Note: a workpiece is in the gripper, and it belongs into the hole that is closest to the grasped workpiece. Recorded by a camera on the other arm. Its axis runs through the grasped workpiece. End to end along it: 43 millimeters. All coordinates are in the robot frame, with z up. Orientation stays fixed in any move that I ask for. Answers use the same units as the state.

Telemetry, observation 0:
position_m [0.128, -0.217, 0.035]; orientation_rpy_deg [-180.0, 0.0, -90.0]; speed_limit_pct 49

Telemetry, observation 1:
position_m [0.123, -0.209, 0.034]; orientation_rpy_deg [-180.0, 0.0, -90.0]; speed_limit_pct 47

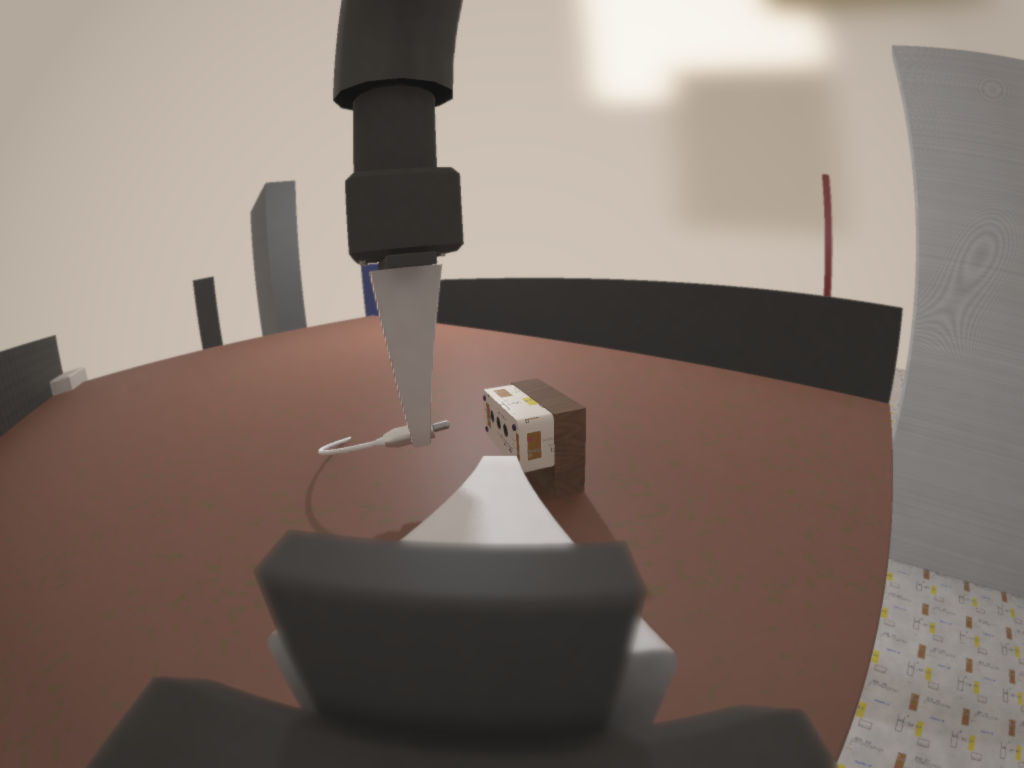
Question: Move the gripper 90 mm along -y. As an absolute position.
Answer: [0.123, -0.299, 0.034]
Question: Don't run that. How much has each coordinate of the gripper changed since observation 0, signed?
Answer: [-0.005, 0.008, -0.001]
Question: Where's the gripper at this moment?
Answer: [0.123, -0.209, 0.034]
